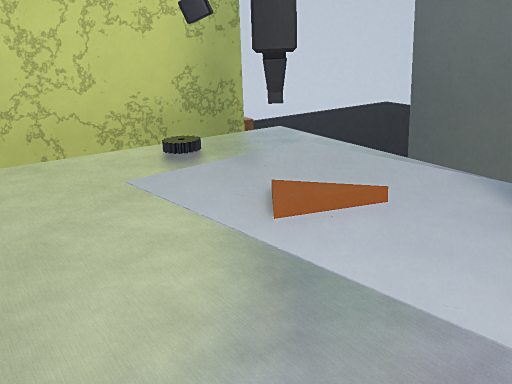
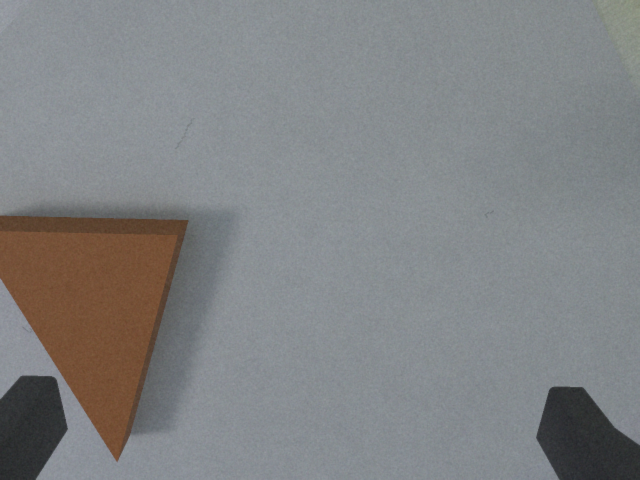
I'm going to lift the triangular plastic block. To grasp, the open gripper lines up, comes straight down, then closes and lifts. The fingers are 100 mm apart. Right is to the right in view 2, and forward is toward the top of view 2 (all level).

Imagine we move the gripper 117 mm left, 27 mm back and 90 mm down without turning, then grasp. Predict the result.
A finger hits the triangular plastic block on the way in.

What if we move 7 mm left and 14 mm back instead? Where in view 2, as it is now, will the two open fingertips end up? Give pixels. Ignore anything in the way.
(43, 455) and (496, 463)

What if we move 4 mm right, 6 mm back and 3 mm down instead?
(97, 416) and (550, 425)
